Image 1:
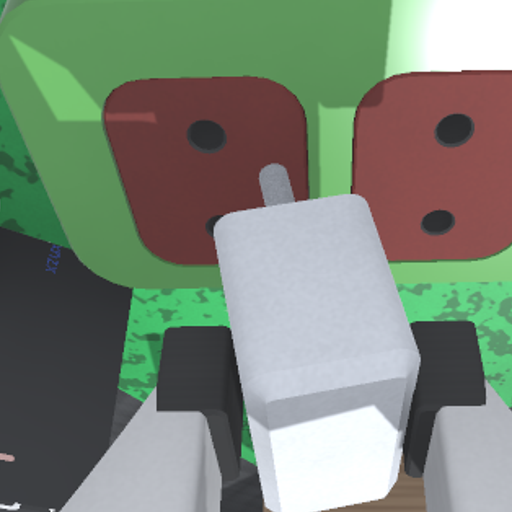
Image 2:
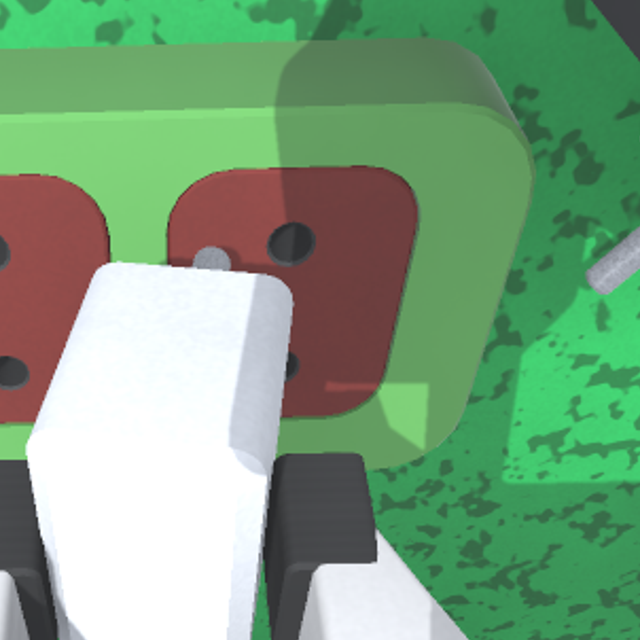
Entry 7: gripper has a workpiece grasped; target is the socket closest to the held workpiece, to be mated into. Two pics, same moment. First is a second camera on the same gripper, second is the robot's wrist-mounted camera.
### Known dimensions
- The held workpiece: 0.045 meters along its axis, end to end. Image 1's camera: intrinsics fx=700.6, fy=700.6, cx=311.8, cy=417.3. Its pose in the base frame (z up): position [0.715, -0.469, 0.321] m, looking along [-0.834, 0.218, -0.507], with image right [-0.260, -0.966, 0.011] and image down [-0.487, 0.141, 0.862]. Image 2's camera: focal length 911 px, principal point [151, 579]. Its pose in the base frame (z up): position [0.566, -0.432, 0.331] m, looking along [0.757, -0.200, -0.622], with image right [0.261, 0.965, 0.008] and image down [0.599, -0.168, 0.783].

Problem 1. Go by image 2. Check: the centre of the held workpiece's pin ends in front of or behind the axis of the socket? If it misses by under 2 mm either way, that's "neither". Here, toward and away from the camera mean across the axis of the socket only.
In front
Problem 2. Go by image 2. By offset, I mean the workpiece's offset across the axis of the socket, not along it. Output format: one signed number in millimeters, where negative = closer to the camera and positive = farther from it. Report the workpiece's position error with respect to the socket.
-3.5
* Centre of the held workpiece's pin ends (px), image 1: [276, 219]
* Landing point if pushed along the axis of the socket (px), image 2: [208, 299]
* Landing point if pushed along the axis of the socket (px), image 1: [277, 193]
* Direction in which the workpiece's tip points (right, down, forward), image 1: [-0.20, -0.85, 0.49]
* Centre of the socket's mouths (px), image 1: [215, 185]
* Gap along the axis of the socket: 6.2 mm
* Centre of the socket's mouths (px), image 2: [284, 309]
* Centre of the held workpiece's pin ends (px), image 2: [210, 328]
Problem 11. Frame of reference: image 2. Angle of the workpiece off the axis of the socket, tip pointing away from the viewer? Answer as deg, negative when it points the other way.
2
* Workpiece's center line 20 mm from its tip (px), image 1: [299, 314]
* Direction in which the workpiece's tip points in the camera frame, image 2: [0.18, -0.77, 0.61]
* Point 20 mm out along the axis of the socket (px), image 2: [300, 410]
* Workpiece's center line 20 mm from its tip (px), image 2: [185, 433]
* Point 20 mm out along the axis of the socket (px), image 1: [207, 277]
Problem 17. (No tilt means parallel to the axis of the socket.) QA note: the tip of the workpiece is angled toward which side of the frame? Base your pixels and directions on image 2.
Right
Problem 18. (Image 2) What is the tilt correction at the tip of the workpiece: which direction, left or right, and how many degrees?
Left, 11°
